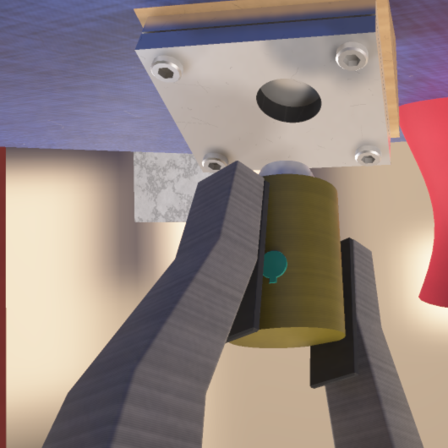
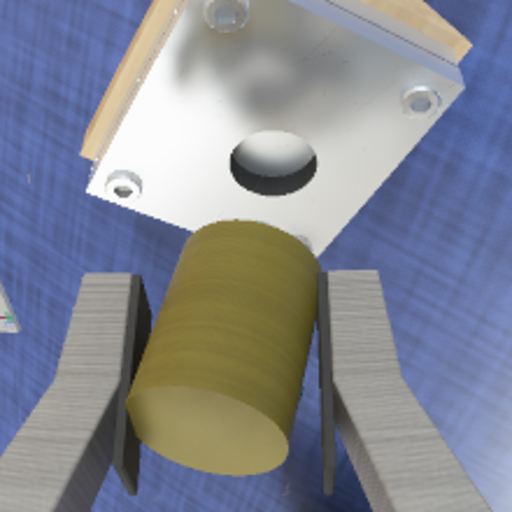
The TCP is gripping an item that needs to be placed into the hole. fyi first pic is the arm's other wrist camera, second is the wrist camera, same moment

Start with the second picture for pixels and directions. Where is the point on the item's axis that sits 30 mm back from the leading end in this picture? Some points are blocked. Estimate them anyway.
x=214, y=401

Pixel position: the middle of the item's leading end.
x=260, y=244

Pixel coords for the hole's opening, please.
x=273, y=164

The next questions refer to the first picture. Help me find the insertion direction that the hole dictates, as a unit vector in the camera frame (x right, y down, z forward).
[0.05, -0.79, 0.62]

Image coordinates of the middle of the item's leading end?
x=285, y=171

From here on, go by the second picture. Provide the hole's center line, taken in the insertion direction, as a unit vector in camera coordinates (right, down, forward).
[-0.02, -0.69, 0.72]

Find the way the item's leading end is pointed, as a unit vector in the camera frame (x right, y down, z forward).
[0.17, -0.66, 0.73]

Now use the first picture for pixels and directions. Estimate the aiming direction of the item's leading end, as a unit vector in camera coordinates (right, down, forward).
[-0.05, -0.88, 0.47]

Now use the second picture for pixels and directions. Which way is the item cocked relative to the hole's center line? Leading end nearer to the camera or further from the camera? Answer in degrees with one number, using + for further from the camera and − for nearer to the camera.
1

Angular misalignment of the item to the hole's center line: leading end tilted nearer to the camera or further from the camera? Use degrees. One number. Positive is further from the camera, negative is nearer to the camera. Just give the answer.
1

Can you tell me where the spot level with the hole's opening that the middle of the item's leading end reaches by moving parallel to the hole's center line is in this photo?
x=261, y=164

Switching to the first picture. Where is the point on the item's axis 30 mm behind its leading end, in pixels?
x=286, y=310

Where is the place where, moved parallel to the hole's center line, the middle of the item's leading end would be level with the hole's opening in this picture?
x=293, y=106

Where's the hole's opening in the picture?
x=288, y=101

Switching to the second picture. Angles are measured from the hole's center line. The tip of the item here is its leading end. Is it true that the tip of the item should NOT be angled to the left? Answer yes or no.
no

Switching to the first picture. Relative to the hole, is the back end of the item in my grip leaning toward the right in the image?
Yes

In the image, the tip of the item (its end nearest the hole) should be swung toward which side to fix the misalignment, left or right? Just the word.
right

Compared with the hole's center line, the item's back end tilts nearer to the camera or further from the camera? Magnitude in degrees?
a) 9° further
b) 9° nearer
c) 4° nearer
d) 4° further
a

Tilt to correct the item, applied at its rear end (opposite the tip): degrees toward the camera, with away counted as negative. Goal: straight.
9°
